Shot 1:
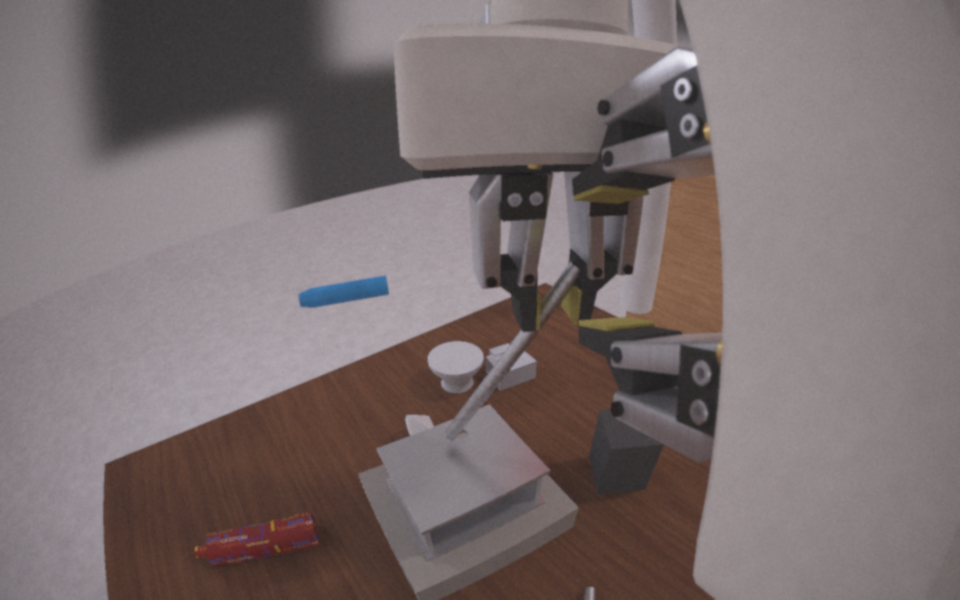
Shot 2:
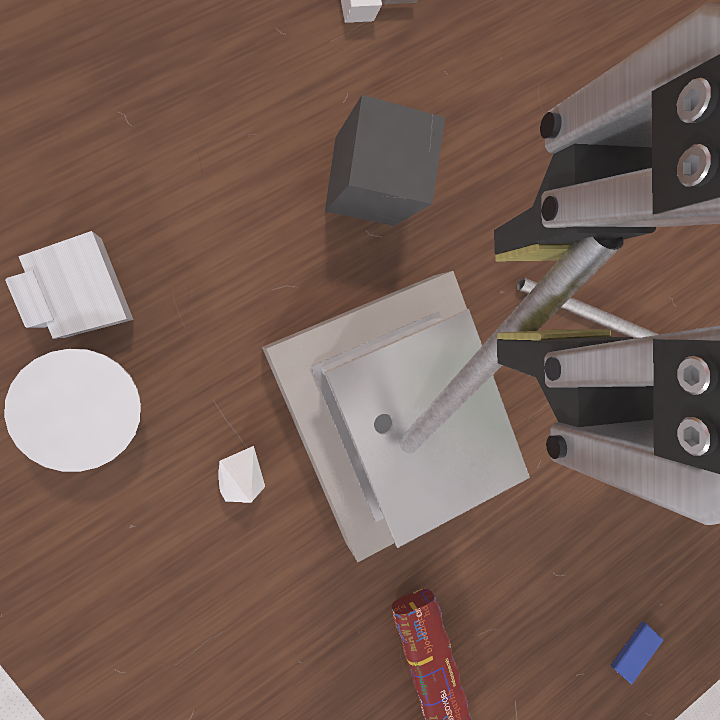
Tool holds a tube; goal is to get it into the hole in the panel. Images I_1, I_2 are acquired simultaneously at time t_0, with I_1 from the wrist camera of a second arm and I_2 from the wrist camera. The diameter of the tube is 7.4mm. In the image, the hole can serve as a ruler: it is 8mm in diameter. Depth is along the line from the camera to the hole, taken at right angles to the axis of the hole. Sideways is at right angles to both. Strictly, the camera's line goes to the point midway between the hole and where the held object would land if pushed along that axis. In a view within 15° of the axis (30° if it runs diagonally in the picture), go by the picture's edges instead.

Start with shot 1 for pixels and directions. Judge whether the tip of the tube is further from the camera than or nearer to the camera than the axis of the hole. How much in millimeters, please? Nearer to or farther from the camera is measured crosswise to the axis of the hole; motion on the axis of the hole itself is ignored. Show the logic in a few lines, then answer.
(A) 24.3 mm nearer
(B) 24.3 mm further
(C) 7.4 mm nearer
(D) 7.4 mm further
Shot 1: tip at (449, 435), hole at (460, 433)
Shot 2: tip at (408, 443), hole at (384, 424)
Let g be the gap along the axis, d the offset away from shot 1's camera, and s the offset to the right in shot 1
s ≈ -6.3 mm
In shot 1 it looks -0.3 mm out along the axis: 0.68 g + 0.73 d + 0.01 s = -0.3
In shot 2 it looks 11.5 mm out along the axis: 0.34 g - 0.82 d - 0.46 s = 11.5
Solving: g = 7.6 mm, d = -7.4 mm
Answer: C
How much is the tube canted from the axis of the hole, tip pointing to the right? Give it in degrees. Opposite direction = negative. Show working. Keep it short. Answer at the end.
Tip at (449, 435)
50 mm back along its center line: (497, 373)
If it were straight, that would be at (442, 364)
The difference has a component of 54.5 px to the right
At about 2.06 px/mm, that's 54.5 / 2.06 = 26.5 mm
Its back end leans asin(26.5 / 50) = 32° that way, so its tip points to the left
Answer: -32
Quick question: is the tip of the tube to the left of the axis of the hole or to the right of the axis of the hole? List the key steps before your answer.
Tip at (449, 435), hole at (460, 433)
Gap along the axis ≈ 7.6 mm
Pushed straight in, it lands at (450, 444)
Its miss has a component of 10.9 px to the left
Scale that way ≈ 1.75 px/mm
Offset = 10.9 / 1.75 = 6.2 mm
Answer: Left
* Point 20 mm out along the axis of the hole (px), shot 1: (458, 409)
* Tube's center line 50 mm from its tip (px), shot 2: (464, 384)
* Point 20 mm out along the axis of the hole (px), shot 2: (401, 433)
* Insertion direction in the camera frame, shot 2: [-0.26, -0.05, 0.97]
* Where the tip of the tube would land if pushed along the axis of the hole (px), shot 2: (401, 439)
